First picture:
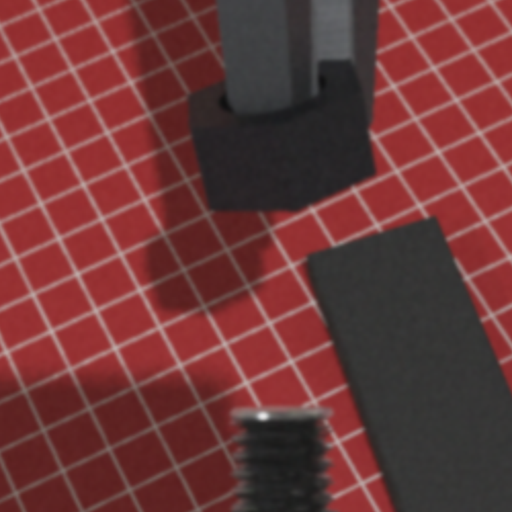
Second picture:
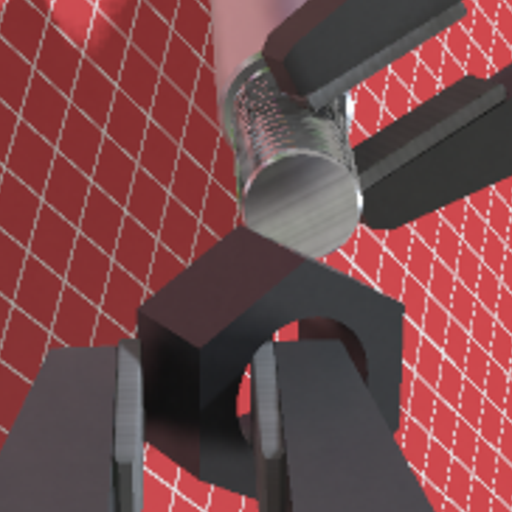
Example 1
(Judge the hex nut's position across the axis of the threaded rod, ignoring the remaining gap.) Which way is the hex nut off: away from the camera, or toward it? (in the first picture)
away

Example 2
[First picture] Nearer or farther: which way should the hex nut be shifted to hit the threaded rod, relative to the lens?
Nearer

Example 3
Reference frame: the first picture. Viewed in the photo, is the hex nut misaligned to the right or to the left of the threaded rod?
Right

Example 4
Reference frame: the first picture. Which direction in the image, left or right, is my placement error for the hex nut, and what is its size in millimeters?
Right, 1.3 mm

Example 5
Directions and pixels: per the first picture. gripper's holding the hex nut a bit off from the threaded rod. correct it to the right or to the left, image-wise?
to the left

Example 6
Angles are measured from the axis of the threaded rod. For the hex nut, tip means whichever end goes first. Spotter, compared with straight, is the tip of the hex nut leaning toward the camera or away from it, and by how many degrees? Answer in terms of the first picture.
Away from the camera, 28°

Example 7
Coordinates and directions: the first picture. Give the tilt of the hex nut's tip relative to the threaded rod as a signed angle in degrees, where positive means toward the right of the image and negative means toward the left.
+11°

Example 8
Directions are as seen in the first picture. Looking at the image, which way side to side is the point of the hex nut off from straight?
Right
